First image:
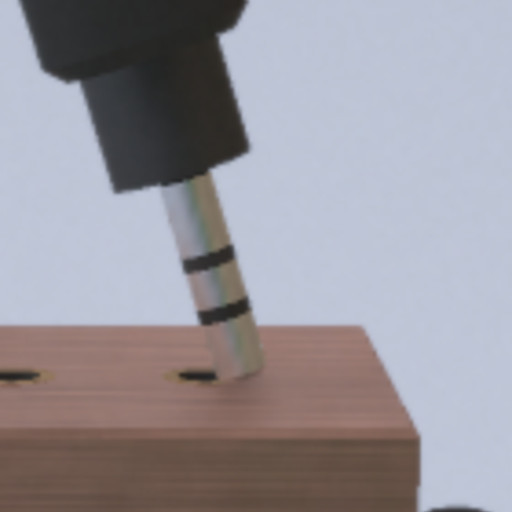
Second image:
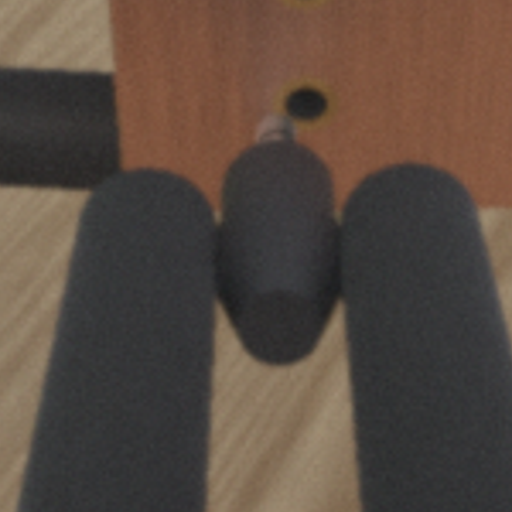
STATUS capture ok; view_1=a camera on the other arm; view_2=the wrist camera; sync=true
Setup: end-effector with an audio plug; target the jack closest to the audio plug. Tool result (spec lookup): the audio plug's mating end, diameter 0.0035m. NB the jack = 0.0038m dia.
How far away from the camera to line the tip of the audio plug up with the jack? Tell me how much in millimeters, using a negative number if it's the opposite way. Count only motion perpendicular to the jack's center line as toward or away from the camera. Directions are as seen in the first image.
2.5

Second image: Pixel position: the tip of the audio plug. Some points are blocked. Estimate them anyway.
(277, 130)

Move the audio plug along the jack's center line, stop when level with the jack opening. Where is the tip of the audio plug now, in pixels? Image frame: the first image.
(244, 384)

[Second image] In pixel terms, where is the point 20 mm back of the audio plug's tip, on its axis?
(278, 222)

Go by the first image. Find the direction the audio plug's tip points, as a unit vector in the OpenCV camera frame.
[0.29, 0.92, 0.25]

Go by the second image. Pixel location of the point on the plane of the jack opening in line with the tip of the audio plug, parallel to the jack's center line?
(277, 127)

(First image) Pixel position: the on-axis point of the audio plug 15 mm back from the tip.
(177, 155)

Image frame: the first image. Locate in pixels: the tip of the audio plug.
(244, 377)

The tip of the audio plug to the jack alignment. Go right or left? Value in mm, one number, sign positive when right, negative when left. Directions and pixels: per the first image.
-2.6

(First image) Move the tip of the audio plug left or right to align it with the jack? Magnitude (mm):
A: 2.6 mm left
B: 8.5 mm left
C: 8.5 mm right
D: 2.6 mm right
A

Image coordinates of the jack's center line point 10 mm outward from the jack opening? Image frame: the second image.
(307, 177)

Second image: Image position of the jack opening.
(306, 104)

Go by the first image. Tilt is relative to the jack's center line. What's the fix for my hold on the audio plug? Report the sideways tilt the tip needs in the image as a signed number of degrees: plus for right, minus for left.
-17°

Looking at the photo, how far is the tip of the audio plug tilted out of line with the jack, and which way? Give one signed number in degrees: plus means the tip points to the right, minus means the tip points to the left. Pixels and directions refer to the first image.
17°

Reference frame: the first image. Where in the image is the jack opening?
(205, 376)

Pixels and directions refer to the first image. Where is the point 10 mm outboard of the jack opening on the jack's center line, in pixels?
(206, 226)

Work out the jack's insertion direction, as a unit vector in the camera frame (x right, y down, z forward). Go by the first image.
[0.00, 0.96, 0.27]

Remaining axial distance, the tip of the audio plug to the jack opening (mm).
0.5 mm

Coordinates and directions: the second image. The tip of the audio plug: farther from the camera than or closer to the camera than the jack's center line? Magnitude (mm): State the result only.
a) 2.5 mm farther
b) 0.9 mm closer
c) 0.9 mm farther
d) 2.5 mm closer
a

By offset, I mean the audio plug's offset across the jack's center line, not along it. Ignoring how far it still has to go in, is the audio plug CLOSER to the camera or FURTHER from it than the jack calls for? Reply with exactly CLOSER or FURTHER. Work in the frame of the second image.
FURTHER
